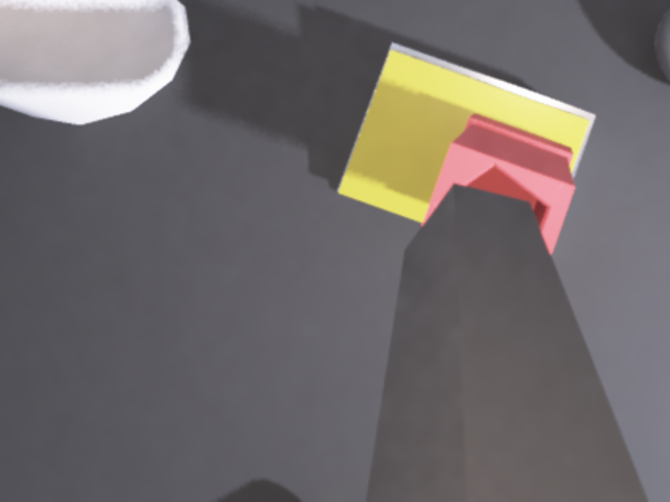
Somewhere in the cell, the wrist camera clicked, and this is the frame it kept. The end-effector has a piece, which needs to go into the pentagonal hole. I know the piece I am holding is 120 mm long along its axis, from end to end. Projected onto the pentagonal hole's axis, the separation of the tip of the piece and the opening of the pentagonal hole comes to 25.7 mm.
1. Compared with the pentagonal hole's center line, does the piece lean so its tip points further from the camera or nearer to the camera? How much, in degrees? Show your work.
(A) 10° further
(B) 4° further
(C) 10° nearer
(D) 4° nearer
Tip at [474, 241]
50 mm back along its center line: [490, 377]
If it were straight, that would be at [437, 344]
The difference has a component of 18.8 px further from the camera
At about 5.88 px/mm, that's 18.8 / 5.88 = 3.2 mm
Its rear end leans asin(3.2 / 50) = 4° that way, so its tip points nearer to the camera
=> D
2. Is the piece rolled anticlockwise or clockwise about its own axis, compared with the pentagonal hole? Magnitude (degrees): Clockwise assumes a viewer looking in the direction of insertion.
20° anticlockwise
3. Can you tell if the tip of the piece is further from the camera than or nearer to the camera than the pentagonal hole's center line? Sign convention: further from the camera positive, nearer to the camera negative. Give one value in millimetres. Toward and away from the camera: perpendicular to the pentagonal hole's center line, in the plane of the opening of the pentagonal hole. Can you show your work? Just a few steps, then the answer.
Tip at [474, 241], pentagonal hole at [492, 224]
Gap along the axis ≈ 25.7 mm
Pushed straight in, it lands at [485, 213]
Its miss has a component of 8.6 px nearer to the camera
Scale that way ≈ 3.18 px/mm
Offset = 8.6 / 3.18 = 2.7 mm
=> -2.7
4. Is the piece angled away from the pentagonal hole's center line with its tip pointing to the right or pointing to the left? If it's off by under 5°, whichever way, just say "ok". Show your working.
Tip at [474, 241]
50 mm back along its center line: [490, 377]
If it were straight, that would be at [437, 344]
The difference has a component of 61.5 px to the right
At about 5.73 px/mm, that's 61.5 / 5.73 = 10.7 mm
Its rear end leans asin(10.7 / 50) = 12° that way, so its tip points to the left
=> Left
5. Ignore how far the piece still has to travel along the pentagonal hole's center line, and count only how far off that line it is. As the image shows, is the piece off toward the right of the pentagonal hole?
No
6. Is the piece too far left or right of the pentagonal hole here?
left
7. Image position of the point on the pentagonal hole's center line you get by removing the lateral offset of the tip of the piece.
[482, 255]
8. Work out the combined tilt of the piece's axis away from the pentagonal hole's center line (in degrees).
13
